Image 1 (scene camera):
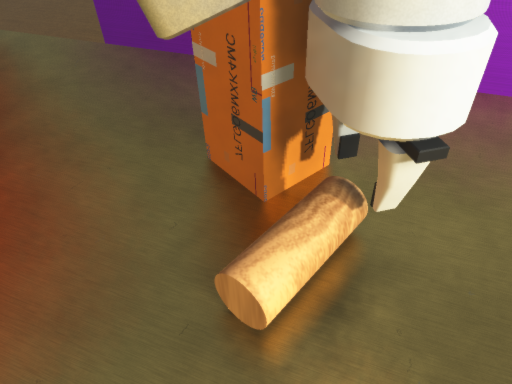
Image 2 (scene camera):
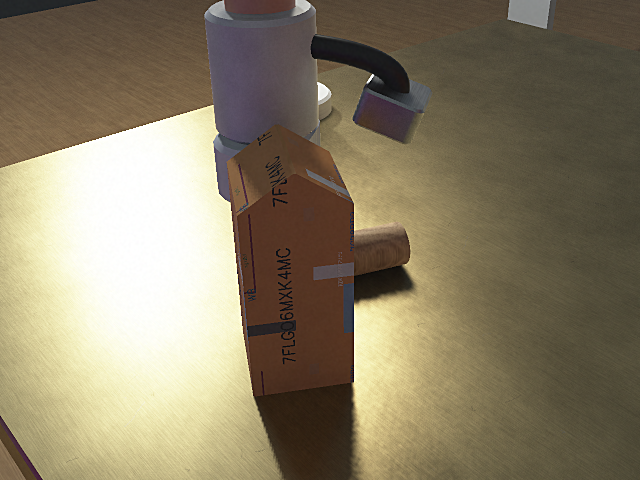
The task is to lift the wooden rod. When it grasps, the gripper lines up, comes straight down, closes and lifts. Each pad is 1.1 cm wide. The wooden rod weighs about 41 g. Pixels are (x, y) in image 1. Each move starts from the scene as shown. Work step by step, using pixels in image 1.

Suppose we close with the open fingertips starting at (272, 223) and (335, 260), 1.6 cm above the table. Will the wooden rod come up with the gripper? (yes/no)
Way in: clear.
The fingers overlap it by 1.5 cm from their tips.
Width at the pads: 3.0 cm
Once gripped, the pads press on it about 5° from head-on.
Weight: about 41 g
Center of mass: (297, 244), 0.3 cm horizontally from the middle of where it's gripped
The pads can hold that.
Answer: yes

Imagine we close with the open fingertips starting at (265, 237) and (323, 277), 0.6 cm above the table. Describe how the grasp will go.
Way in: clear.
The fingers overlap it by 2.5 cm from their tips.
Width at the pads: 3.1 cm
Once gripped, the pads press on it head-on.
Weight: about 41 g
Center of mass: (297, 244), 0.1 cm horizontally from the middle of where it's gripped
The pads can hold that.
Answer: It's held firmly, and lifts cleanly.

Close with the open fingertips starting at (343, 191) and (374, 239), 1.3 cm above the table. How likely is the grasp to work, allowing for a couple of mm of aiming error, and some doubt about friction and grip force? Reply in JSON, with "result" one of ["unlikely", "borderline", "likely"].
Way in: clear.
The fingers overlap it by 1.8 cm from their tips.
They meet a corner or a slope.
That's too steep for friction to hold.
Answer: {"result": "unlikely"}

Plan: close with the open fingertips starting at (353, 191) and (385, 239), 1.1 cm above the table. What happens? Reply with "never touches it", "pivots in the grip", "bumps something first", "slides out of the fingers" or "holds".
Way in: clear.
The fingers overlap it by 1.6 cm from their tips.
They meet a corner or a slope.
That's too steep for friction to hold.
Answer: slides out of the fingers

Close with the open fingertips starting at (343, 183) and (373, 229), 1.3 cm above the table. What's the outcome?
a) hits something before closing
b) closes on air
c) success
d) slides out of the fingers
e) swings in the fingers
Way in: clear.
The fingers overlap it by 1.8 cm from their tips.
They meet a corner or a slope.
That's too steep for friction to hold.
Answer: d

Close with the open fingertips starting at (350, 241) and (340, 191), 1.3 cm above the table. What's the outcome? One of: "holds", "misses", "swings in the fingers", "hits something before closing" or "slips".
Way in: a finger hits the wooden rod at (341, 229).
Answer: hits something before closing
